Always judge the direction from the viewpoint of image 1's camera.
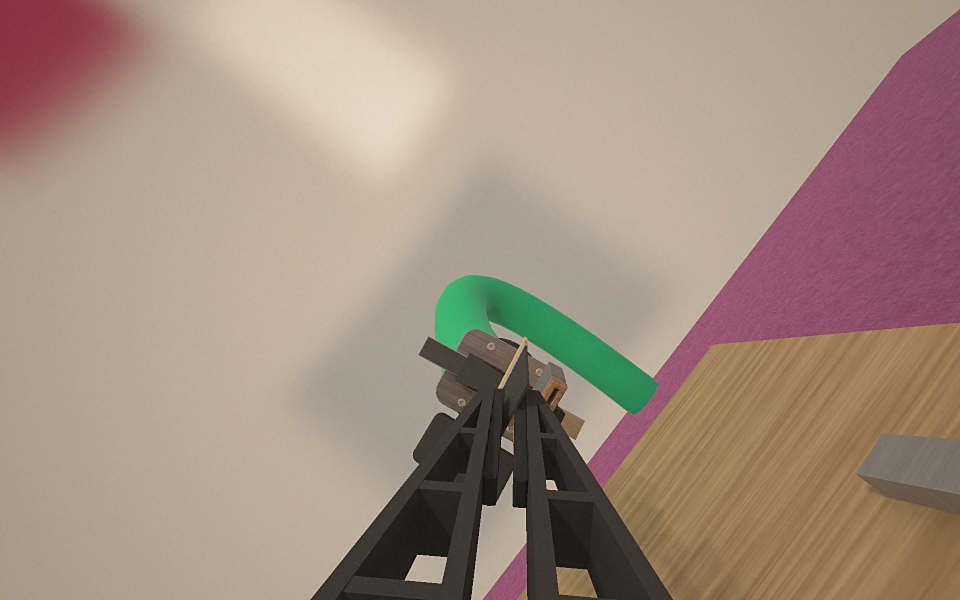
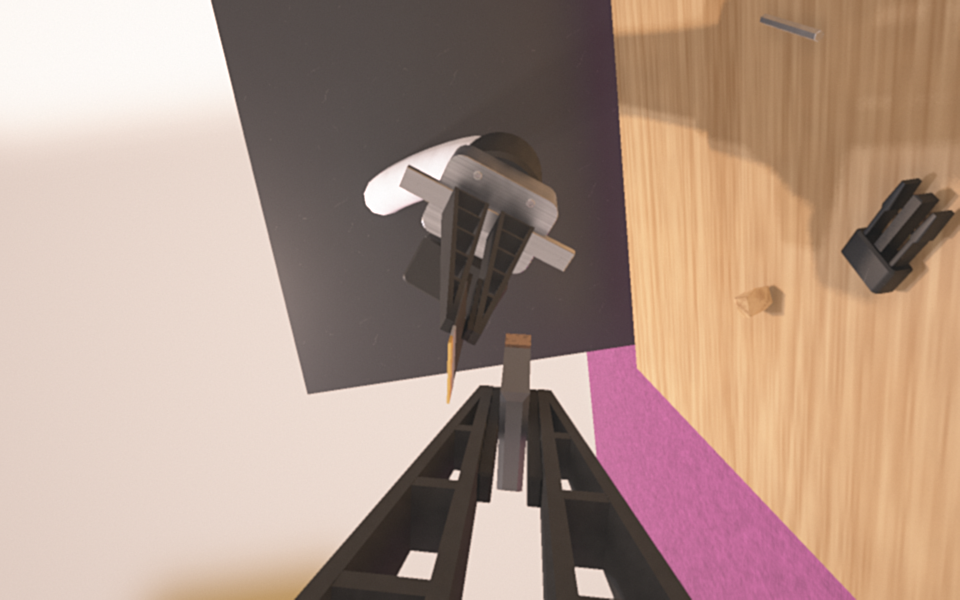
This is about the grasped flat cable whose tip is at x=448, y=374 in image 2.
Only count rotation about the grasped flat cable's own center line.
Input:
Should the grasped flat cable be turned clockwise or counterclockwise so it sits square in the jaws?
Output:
Counterclockwise
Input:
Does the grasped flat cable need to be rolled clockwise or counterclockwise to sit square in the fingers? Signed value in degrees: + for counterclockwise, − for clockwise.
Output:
24
